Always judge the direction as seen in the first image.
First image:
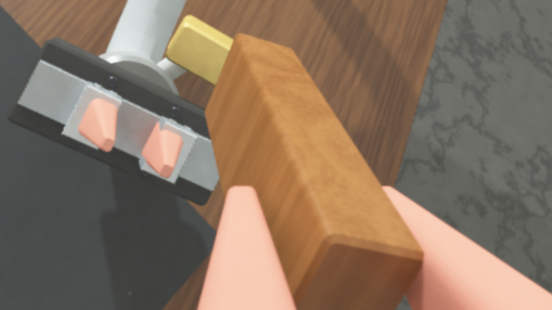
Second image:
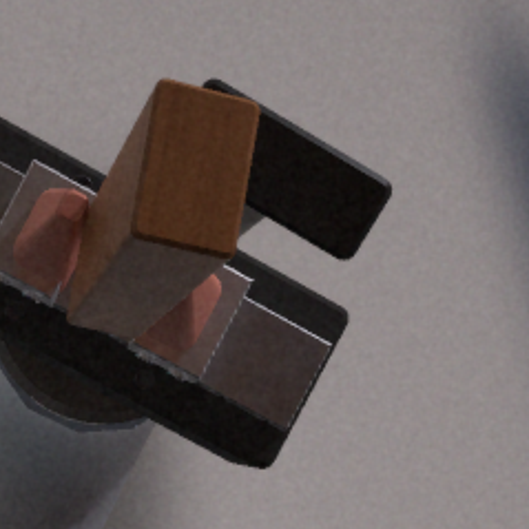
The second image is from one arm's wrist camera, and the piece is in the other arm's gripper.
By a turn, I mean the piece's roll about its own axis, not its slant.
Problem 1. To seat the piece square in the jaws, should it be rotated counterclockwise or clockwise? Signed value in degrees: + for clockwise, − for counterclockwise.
-17
